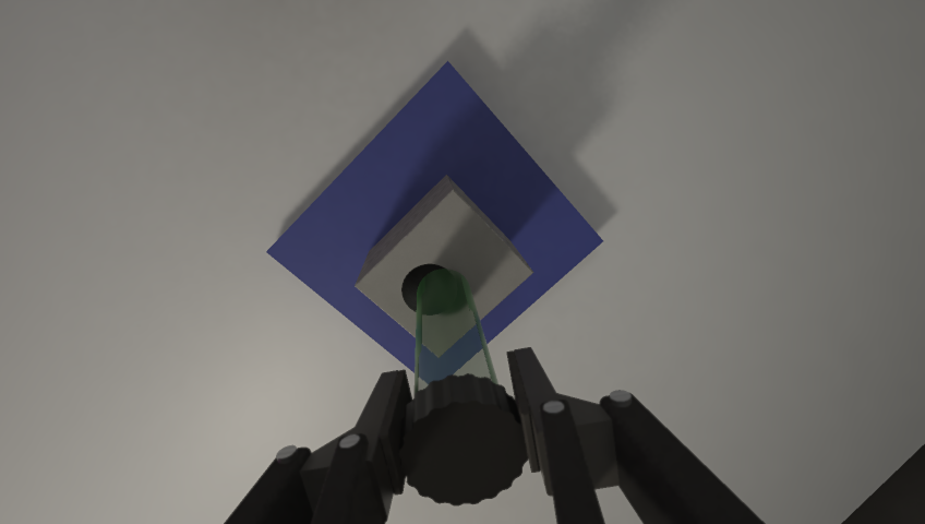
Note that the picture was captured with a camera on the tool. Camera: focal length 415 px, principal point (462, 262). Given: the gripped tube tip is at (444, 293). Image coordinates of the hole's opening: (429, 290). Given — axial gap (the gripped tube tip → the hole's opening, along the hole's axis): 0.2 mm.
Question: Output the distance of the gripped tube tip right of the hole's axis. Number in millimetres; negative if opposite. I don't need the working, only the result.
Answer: +7.0
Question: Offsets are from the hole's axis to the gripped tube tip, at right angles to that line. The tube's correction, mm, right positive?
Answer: -7.0 mm
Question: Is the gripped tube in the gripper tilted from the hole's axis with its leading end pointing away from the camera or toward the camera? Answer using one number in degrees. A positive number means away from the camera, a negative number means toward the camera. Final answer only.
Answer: 0
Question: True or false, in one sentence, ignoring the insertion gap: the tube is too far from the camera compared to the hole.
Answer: True, it is too far from the camera.
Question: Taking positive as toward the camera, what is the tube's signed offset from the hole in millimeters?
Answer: -2.4 mm
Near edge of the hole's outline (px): (427, 263)
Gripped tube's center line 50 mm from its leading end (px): (450, 343)
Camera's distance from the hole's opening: 20.9 cm
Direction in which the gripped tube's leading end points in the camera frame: [-0.09, -0.32, 0.94]
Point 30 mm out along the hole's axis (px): (430, 316)
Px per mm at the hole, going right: 2.0
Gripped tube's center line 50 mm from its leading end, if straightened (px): (450, 343)
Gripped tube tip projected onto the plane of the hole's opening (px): (444, 293)
